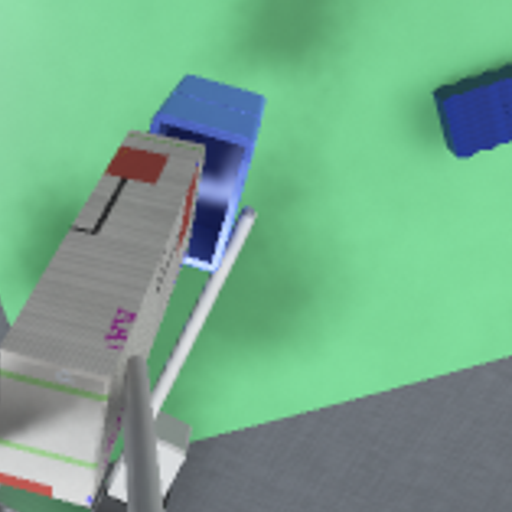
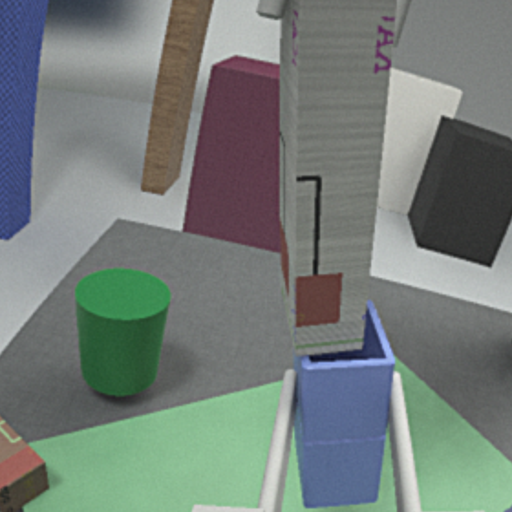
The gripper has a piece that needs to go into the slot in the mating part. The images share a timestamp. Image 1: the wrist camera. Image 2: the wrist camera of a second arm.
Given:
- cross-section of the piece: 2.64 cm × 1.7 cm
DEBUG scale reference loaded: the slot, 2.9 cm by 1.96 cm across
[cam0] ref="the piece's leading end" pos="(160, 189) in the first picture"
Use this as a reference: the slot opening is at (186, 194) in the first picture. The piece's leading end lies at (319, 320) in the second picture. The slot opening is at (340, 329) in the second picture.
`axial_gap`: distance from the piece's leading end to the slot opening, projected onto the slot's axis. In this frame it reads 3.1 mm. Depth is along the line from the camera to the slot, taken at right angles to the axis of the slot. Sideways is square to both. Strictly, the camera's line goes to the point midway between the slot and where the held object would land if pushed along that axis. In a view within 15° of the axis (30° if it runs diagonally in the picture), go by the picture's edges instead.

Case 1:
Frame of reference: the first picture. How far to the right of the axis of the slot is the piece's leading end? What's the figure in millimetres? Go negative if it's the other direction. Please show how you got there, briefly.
Tip at (160, 189), slot at (186, 194)
Gap along the axis ≈ 3.1 mm
Pushed straight in, it lands at (162, 185)
Its miss has a component of 25.7 px left
Scale that way ≈ 4.42 px/mm
Offset = 25.7 / 4.42 = 5.8 mm
Final answer: -5.8
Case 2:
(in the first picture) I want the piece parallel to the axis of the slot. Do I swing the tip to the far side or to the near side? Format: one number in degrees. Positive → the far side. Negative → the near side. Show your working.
If it were straight, the piece would be seen about 18° from end-on
It's seen about 27° from end-on
Its back end leans 27 - 18 = 9° to the far side, so its tip points to the near side
Final answer: 9
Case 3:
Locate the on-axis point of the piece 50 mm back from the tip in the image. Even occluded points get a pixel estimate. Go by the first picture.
(107, 303)
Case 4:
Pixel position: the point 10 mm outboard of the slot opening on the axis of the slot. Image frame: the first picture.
(181, 207)
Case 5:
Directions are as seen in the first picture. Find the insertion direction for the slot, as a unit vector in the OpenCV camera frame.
[0.24, -0.40, 0.88]
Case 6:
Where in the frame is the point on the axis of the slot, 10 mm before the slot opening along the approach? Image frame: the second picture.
(342, 297)
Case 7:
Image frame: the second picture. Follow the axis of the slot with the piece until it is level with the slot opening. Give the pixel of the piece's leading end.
(319, 330)
